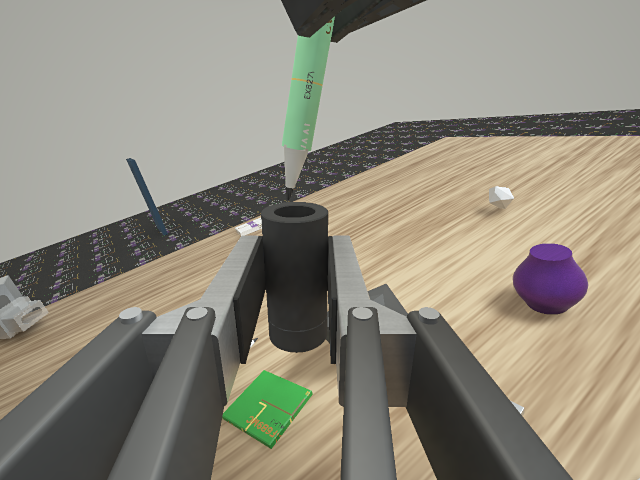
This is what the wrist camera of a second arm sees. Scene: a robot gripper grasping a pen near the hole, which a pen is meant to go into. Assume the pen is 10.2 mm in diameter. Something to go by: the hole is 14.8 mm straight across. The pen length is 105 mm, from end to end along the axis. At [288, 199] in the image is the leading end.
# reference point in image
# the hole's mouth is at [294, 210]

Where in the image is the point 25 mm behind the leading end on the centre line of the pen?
[299, 127]

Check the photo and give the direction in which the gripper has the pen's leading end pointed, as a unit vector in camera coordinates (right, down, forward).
[-0.19, 0.92, 0.33]

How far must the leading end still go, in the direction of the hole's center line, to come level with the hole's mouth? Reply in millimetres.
3.8 mm

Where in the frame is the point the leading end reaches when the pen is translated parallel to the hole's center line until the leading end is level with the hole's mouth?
[288, 209]

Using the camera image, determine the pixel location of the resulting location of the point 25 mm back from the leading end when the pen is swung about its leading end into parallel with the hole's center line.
[285, 126]

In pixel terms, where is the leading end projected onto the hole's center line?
[294, 200]

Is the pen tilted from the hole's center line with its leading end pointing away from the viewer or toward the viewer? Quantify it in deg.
1° toward

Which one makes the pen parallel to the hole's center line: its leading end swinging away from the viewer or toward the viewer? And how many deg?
1° away

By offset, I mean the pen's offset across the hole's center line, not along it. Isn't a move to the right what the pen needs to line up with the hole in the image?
Yes

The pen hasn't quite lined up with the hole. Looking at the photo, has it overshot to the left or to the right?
It has overshot to the left.

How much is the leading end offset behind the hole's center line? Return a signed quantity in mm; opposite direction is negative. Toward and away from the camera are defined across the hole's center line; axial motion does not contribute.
+1.7

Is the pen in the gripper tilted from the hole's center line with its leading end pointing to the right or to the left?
left
